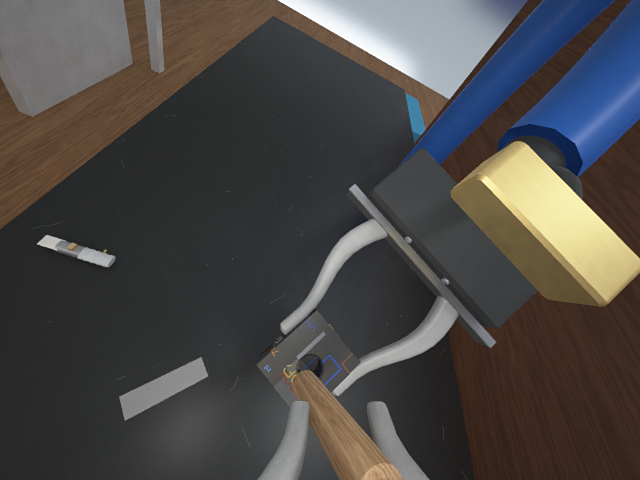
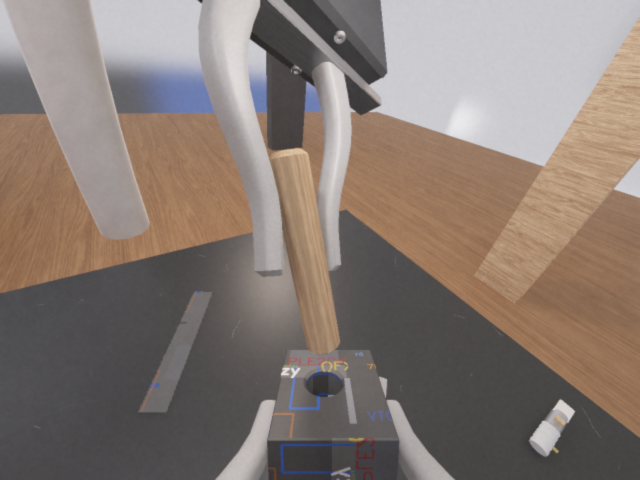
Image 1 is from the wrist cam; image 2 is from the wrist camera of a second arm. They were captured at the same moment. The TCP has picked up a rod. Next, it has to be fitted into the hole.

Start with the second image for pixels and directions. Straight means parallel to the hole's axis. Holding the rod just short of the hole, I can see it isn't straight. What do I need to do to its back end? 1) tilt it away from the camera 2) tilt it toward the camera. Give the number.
1
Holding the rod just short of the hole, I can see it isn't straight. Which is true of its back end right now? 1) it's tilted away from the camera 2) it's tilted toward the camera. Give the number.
2
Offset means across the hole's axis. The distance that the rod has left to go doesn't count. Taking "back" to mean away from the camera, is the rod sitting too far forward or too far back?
too far back
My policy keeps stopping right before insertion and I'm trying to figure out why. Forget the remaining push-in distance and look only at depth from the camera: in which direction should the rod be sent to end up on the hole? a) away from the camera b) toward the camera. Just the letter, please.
b
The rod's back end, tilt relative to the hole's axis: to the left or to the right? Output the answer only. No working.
left
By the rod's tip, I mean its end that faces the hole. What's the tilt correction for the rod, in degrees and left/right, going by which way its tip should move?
9° left
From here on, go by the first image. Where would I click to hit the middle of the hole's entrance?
(310, 369)
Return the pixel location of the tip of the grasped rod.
(303, 382)
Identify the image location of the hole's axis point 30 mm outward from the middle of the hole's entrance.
(315, 385)
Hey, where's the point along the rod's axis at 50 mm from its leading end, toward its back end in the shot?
(338, 433)
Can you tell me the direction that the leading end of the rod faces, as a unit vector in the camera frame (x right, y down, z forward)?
[-0.31, 0.15, 0.94]
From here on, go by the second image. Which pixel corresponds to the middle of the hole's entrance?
(324, 381)
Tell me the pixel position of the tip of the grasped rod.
(324, 346)
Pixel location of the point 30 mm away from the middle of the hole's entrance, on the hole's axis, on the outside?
(324, 313)
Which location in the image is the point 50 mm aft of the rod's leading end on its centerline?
(302, 235)
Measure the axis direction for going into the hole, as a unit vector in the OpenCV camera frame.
[0.00, 0.99, 0.17]
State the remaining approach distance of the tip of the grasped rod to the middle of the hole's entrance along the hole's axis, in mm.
12.1 mm
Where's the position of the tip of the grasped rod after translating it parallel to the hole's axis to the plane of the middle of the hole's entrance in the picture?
(324, 371)
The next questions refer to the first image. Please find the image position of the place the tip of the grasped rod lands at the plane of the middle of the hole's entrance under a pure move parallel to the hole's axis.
(302, 376)
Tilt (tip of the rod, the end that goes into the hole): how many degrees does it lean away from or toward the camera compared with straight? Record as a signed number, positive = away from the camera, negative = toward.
-7°
